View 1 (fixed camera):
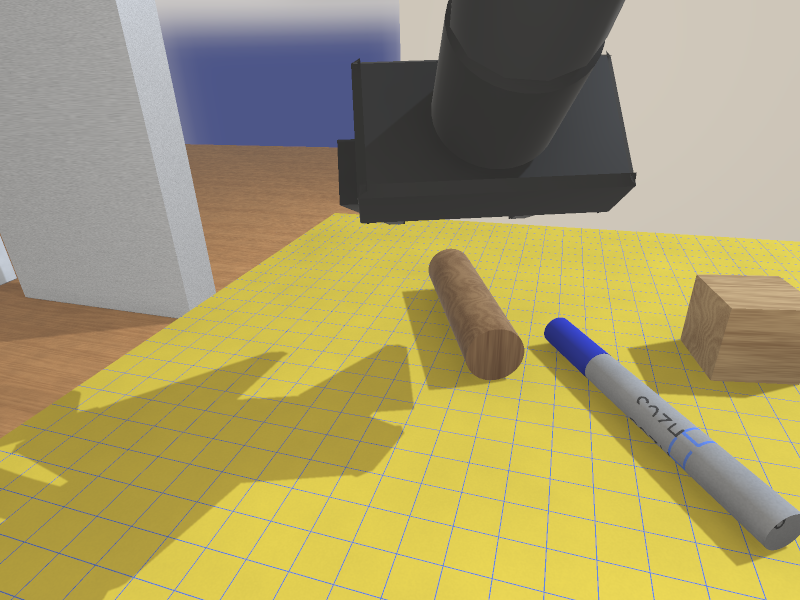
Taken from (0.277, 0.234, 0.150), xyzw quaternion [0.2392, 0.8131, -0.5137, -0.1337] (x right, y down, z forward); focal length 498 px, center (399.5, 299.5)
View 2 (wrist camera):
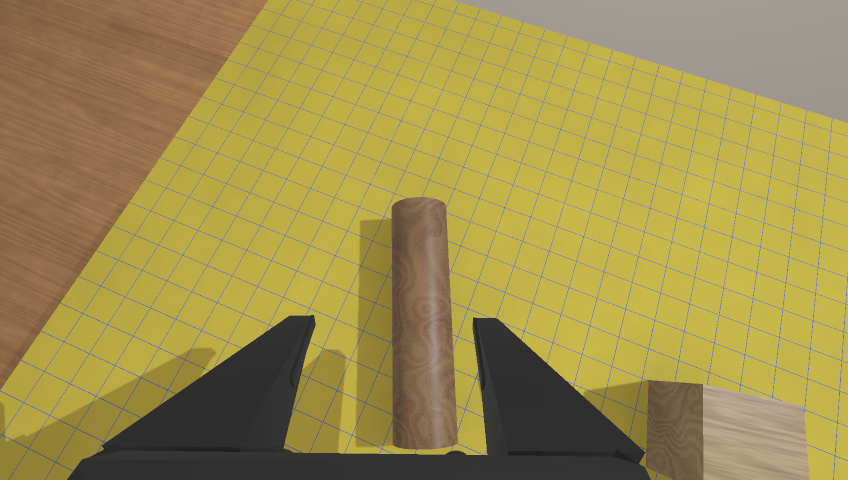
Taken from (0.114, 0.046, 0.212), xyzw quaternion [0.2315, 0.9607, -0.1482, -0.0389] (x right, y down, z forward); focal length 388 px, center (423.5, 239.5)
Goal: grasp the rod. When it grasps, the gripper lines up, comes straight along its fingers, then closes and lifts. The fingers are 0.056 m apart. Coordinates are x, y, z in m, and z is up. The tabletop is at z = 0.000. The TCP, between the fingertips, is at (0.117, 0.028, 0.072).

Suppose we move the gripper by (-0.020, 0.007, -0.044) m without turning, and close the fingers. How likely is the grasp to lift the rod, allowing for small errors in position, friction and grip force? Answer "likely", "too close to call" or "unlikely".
too close to call
